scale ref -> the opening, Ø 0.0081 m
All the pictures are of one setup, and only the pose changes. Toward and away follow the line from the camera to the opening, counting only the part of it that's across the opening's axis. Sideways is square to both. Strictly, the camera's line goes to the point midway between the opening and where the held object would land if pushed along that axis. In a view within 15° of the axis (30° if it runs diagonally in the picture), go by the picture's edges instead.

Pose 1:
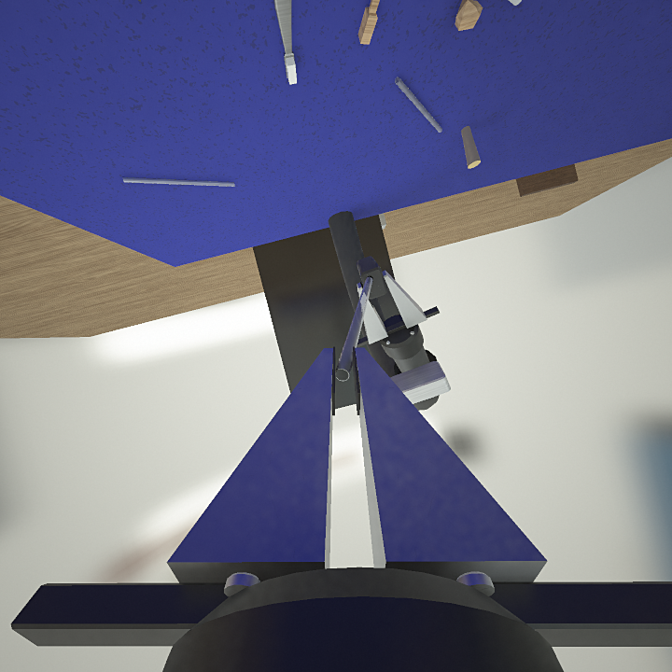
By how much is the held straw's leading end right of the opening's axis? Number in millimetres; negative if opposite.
-0.8
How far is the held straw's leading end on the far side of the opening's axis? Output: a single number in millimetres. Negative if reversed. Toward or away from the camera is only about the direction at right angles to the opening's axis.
-1.2
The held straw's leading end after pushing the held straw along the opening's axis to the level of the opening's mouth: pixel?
(368, 278)
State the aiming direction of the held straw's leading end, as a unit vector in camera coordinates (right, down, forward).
[0.19, -0.46, 0.87]

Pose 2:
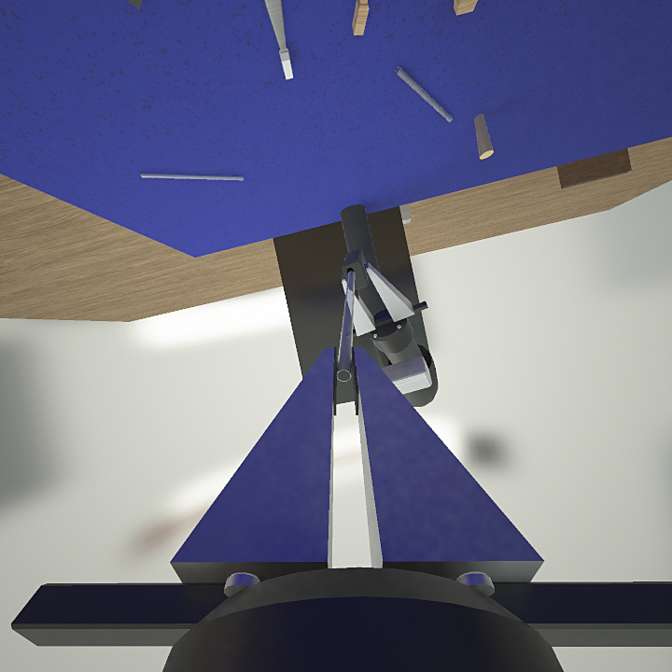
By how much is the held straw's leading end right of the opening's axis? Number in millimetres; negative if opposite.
2.3
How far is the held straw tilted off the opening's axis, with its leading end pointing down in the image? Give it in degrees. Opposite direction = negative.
-3
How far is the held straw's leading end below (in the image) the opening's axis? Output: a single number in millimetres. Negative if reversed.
-0.3
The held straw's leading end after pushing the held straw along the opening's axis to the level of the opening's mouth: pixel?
(352, 271)
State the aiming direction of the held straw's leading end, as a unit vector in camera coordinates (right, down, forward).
[0.08, -0.50, 0.86]

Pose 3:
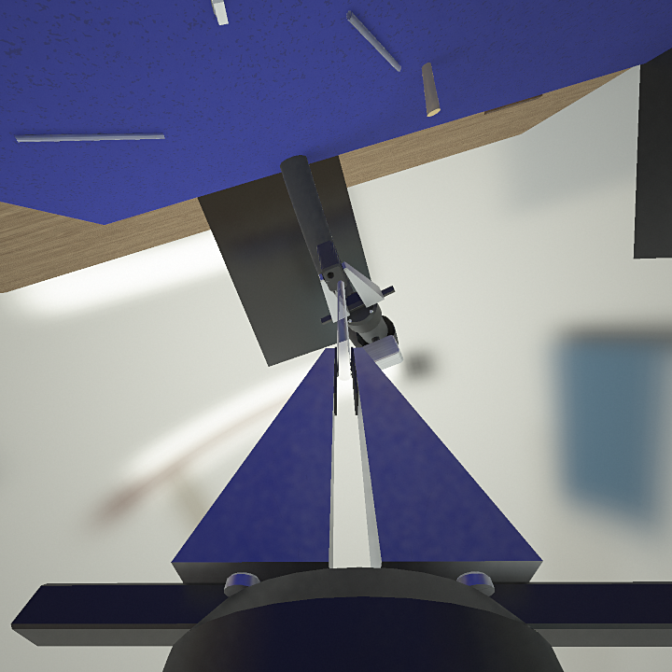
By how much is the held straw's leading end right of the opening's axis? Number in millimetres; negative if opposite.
7.7
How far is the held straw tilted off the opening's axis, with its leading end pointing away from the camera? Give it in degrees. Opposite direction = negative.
16
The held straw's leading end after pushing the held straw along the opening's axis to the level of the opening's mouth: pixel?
(337, 273)
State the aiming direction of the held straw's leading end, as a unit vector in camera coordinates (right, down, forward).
[0.01, -0.44, 0.90]
